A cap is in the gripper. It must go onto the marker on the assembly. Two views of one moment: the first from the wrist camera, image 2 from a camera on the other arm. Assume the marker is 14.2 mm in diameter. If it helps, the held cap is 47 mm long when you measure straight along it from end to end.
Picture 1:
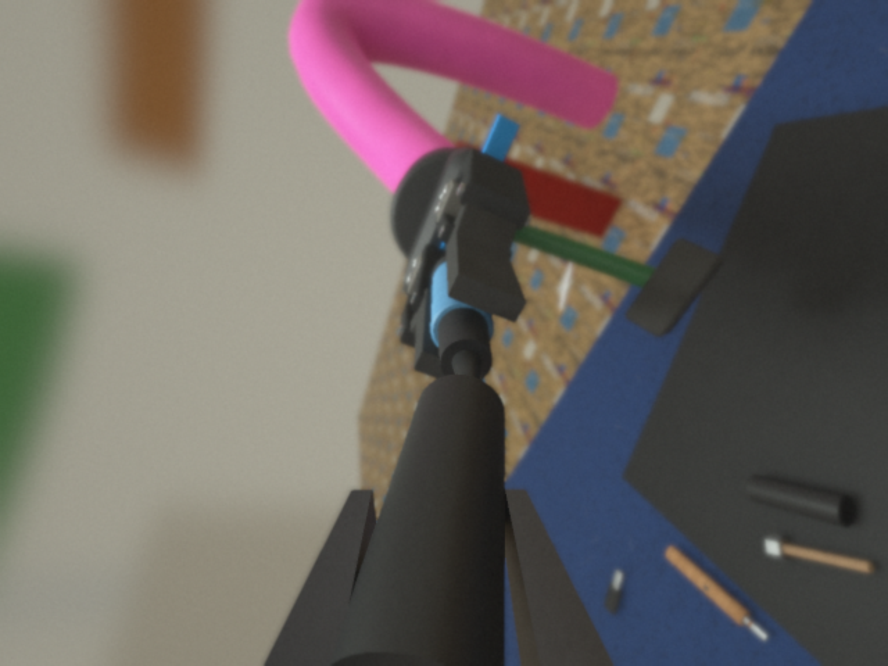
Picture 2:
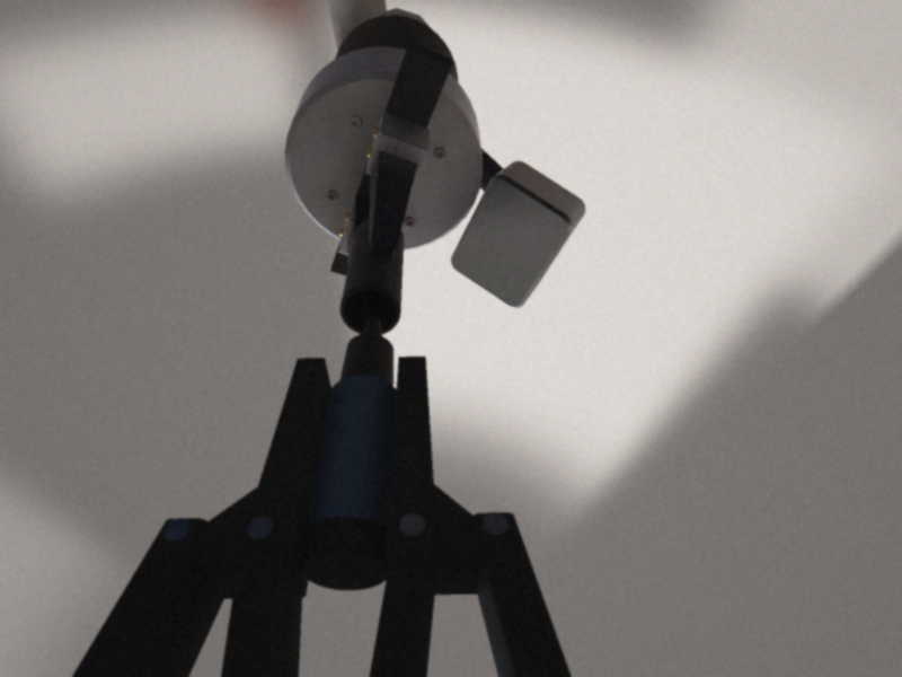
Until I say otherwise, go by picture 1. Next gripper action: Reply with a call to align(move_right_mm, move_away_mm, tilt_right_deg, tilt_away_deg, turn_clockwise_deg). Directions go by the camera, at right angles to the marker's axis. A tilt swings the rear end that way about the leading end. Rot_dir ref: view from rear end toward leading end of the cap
align(2.3, -0.5, 8, 3, 0)
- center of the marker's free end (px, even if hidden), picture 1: (469, 389)
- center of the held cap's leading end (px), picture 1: (460, 411)
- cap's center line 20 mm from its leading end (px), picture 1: (447, 487)
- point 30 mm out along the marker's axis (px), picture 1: (483, 507)
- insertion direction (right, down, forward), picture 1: [0.00, -0.47, 0.88]
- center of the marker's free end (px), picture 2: (373, 322)
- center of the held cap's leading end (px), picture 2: (370, 312)
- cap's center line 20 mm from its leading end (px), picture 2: (374, 278)
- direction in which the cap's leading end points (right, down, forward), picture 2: [0.04, 0.57, -0.82]
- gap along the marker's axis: 6.5 mm
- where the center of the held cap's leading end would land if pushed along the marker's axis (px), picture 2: (368, 327)
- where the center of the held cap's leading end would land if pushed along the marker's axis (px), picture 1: (459, 392)
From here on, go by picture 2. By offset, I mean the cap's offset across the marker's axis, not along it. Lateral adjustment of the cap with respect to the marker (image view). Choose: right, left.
Right
